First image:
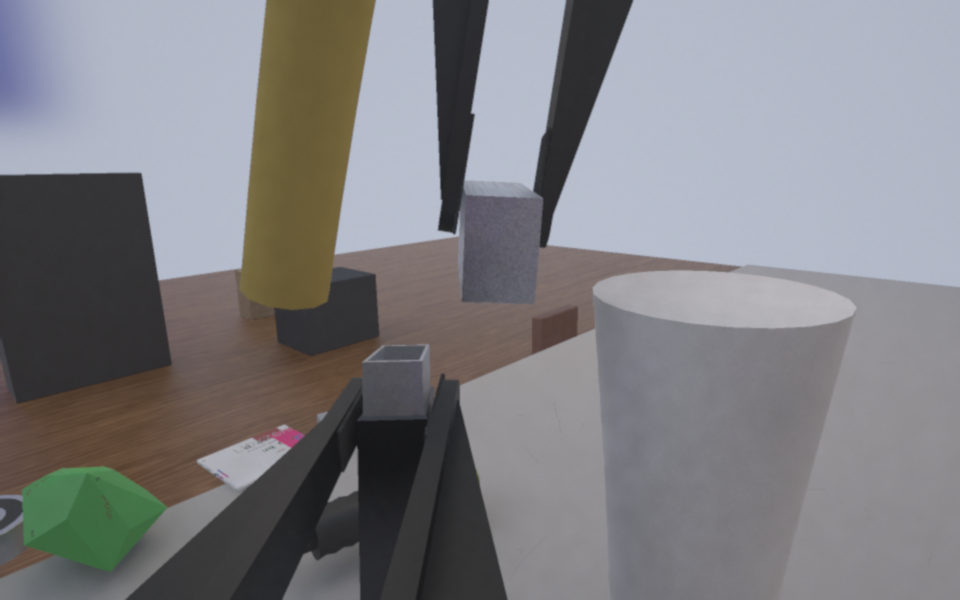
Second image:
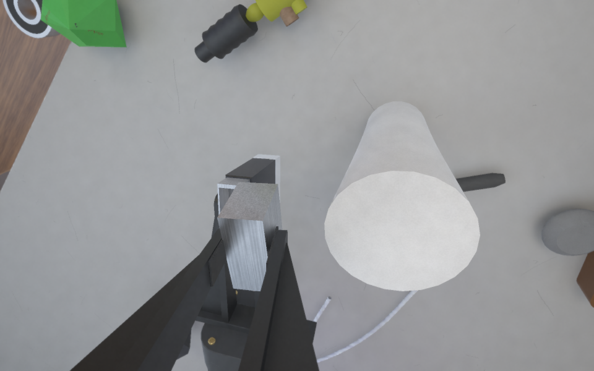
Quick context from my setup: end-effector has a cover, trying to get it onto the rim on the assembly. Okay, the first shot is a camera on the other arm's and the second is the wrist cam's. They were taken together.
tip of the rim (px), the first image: [400, 352]
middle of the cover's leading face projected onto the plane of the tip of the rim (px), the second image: [274, 205]
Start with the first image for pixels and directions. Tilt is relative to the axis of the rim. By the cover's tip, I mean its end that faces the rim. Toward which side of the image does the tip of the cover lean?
Left
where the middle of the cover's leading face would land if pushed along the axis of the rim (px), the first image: [492, 346]
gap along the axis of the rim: 17 mm
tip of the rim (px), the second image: [230, 215]
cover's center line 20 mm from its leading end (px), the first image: [495, 207]
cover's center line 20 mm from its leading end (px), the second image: [250, 249]
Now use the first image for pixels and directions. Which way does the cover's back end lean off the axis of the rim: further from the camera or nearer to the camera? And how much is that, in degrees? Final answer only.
nearer, 16 degrees
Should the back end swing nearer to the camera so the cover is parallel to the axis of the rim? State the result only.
no
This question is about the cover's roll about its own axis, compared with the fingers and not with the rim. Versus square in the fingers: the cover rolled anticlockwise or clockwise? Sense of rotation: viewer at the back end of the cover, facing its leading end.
anticlockwise
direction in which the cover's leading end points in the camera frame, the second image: [0.17, -0.54, 0.83]
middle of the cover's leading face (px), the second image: [263, 218]
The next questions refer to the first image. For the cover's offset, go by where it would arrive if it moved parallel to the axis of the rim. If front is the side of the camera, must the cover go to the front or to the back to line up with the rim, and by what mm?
To the front, 8 mm.
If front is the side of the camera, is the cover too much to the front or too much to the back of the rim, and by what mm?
Too much to the back, 8 mm.
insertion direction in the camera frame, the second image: [0.22, -0.28, 0.93]
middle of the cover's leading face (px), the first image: [491, 282]
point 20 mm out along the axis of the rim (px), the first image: [398, 272]
